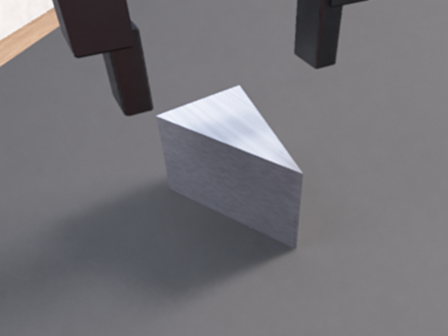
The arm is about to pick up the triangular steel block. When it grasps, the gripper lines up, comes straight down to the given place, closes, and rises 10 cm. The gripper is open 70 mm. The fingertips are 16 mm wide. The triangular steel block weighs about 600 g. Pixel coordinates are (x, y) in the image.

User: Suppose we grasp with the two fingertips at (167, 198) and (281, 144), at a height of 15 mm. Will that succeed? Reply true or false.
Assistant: true
